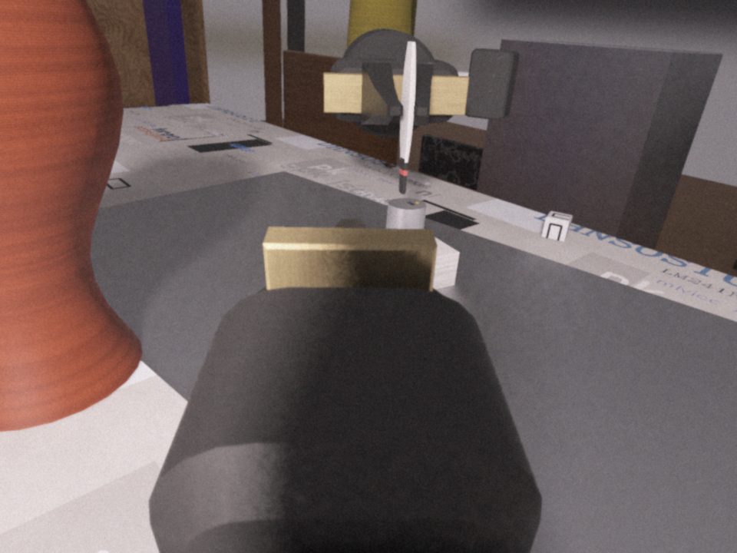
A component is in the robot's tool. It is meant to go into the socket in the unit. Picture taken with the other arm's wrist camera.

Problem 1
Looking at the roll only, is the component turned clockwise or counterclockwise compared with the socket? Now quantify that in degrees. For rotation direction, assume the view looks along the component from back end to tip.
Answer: Hard to tell from this view: somewhere between 34° clockwise and 13° counterclockwise. I'd look again from closer, or from another side.
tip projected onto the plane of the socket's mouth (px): (401, 197)

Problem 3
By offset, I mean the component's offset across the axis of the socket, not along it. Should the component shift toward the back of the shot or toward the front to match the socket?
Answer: Toward the front

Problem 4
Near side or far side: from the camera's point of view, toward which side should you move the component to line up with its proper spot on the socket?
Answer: Near side
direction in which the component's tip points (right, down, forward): [-0.03, 0.89, 0.46]

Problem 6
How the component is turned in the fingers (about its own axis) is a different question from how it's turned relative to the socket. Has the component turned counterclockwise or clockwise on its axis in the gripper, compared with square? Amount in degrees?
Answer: Can't tell exactly from this view: probably between 20° clockwise and 27° counterclockwise. A closer look or another angle would help.
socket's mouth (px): (411, 203)

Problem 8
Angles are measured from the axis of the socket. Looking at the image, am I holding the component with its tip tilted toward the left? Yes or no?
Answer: No

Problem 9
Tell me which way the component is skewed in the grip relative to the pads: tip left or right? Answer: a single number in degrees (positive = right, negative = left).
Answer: 0
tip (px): (402, 193)
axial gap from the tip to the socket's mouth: 2.3 mm
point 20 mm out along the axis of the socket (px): (414, 167)

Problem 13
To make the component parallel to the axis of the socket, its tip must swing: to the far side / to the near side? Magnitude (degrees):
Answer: near side, 1°
